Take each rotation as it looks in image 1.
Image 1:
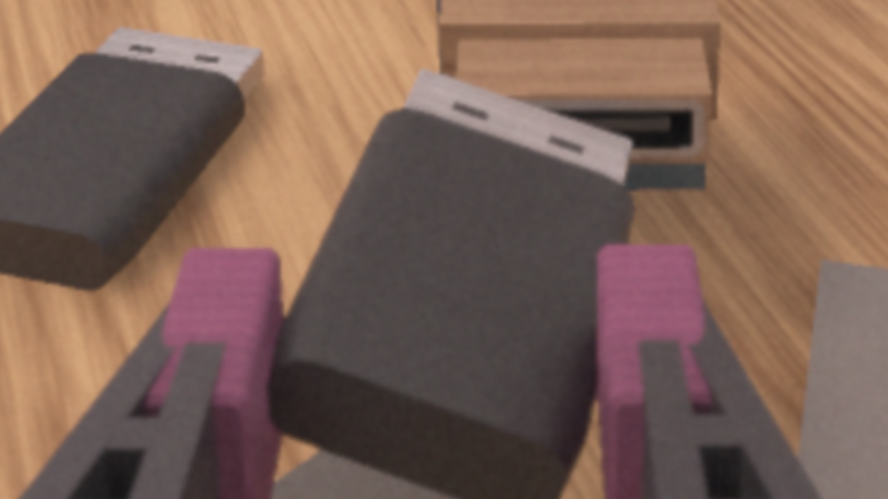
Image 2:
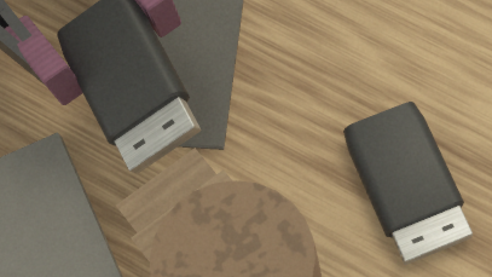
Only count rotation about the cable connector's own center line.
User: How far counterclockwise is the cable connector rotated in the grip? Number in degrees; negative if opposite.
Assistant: -16

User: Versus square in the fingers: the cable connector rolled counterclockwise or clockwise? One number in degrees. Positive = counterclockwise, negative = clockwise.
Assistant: -16
